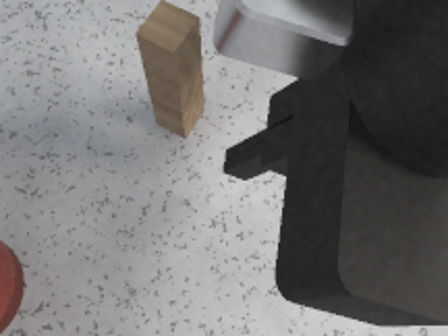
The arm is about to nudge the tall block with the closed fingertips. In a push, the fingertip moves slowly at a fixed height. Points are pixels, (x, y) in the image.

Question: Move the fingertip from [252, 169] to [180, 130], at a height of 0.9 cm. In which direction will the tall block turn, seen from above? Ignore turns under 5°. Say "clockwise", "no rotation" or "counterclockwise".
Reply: clockwise
